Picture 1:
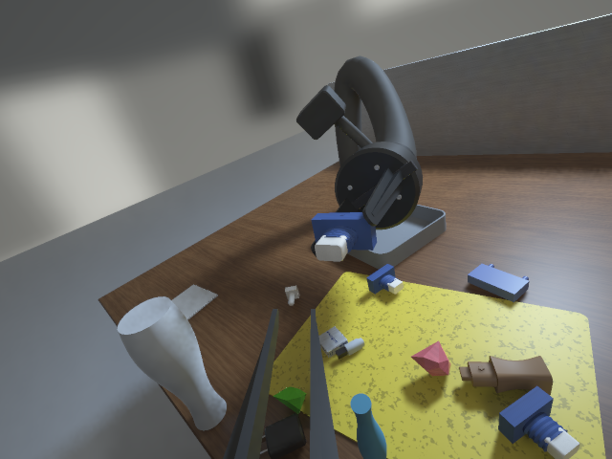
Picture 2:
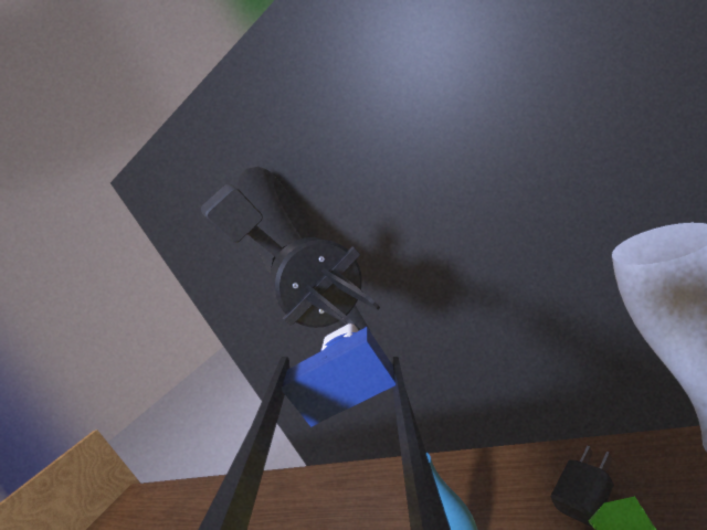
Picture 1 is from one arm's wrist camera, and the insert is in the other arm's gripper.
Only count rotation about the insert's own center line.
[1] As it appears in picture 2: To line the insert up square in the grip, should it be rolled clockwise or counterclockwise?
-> clockwise
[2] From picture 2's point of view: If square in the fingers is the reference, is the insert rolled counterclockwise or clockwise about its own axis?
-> counterclockwise
